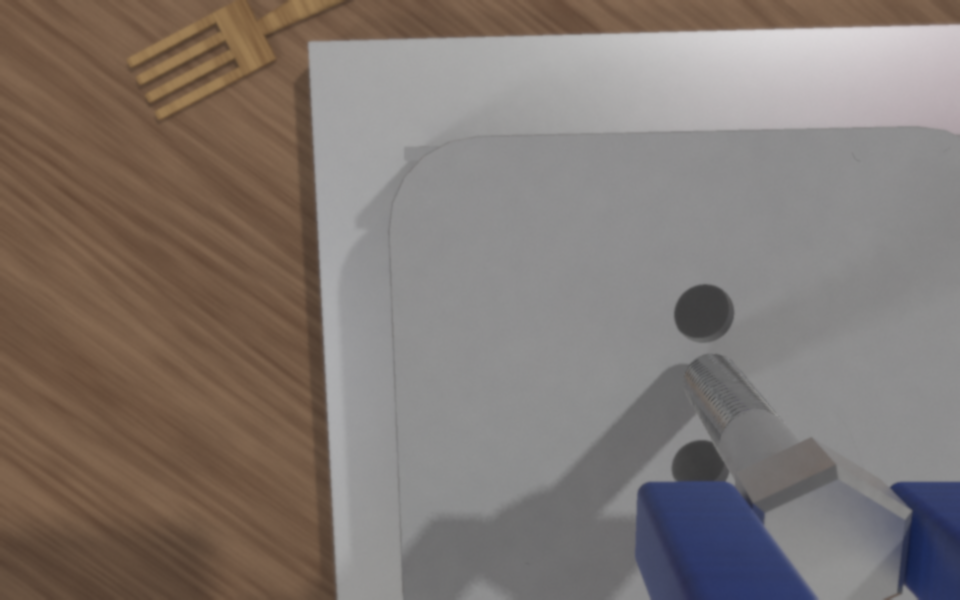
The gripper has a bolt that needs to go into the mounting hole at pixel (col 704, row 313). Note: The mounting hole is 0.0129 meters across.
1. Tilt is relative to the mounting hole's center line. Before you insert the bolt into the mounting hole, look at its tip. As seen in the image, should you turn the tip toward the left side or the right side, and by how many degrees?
The left side, 2.2 degrees
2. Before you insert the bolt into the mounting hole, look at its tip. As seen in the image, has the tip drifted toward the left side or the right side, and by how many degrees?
The right side, 2.2 degrees
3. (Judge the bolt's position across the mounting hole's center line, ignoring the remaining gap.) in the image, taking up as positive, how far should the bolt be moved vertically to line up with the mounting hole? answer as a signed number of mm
+12.2 mm
